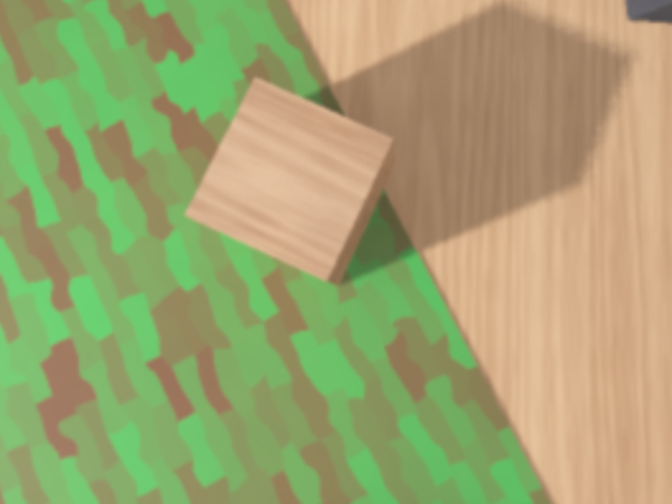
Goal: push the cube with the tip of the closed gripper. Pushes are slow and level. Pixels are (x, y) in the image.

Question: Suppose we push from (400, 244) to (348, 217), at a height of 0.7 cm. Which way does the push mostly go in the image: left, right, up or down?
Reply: left

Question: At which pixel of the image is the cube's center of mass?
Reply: (298, 187)

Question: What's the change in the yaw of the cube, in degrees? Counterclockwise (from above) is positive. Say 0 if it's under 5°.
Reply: 0
